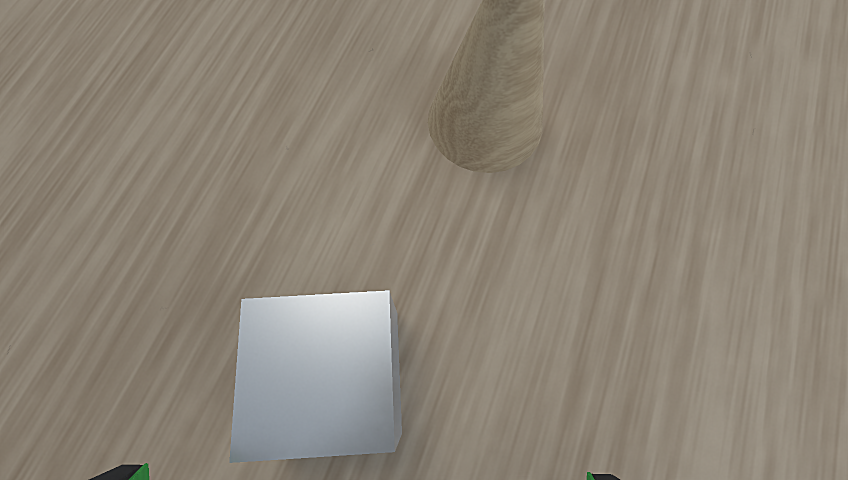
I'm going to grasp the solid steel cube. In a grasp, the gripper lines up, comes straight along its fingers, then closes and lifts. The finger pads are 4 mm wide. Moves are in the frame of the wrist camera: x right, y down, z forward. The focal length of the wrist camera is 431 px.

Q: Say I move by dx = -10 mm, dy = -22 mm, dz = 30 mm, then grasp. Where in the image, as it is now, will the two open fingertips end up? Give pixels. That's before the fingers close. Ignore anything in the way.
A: (186, 324) and (505, 330)

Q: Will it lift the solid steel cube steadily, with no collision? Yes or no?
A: Yes

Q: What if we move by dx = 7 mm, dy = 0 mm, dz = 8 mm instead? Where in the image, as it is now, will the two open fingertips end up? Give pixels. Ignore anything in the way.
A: (206, 451) and (602, 459)
